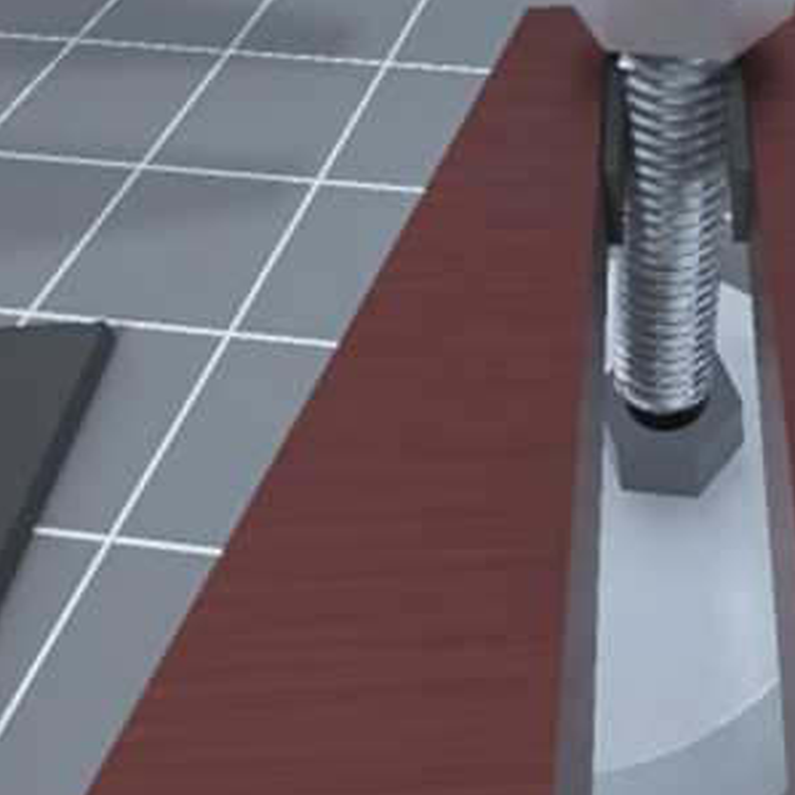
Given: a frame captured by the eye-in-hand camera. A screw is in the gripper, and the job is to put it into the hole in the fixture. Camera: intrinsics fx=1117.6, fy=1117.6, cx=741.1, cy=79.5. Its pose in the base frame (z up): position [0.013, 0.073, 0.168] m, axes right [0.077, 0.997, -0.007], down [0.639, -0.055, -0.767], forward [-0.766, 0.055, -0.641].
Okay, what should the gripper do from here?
Tilt the screw's tail end 5 deg to the left and 6 deg toward the viewer, pivoting on its lower end. Move the screw 0.0190 m away from the viewer. Then guide it straight in.

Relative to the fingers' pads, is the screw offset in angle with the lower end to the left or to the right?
left

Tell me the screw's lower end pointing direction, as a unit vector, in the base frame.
[0.12, -0.08, -0.99]

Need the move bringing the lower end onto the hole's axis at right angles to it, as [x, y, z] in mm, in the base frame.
[-19.0, -0.6, 0.0]

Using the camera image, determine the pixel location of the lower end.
[663, 375]

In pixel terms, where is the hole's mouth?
[667, 395]

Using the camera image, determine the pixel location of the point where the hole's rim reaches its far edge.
[664, 360]

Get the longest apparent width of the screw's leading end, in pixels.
97

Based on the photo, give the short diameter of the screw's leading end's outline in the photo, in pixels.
74

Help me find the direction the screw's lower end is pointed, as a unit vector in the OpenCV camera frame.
[-0.07, 0.84, 0.54]

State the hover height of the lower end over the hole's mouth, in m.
0.0316

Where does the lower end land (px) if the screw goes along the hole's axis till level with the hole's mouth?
[675, 513]
